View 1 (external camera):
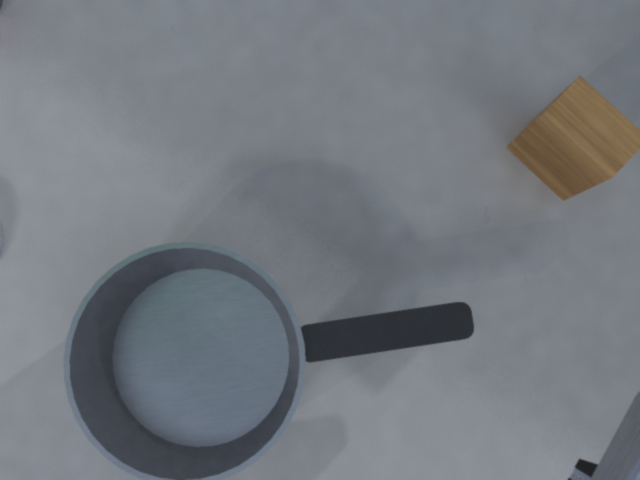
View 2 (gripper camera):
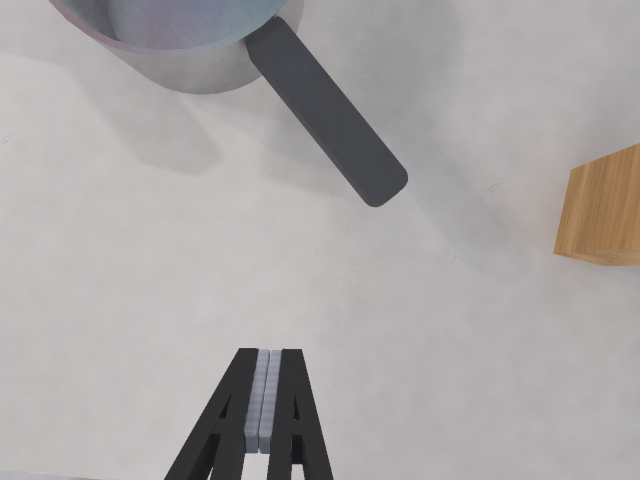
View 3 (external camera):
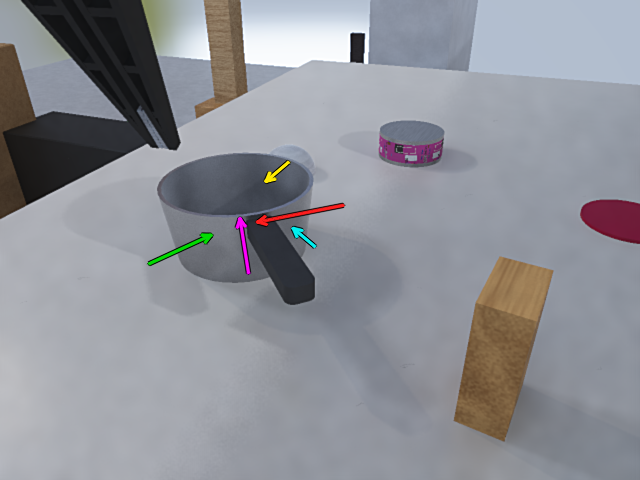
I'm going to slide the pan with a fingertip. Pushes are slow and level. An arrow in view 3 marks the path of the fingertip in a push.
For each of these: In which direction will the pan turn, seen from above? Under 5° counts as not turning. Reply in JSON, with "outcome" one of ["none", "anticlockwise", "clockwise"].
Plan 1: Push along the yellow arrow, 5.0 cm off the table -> {"outcome": "none"}
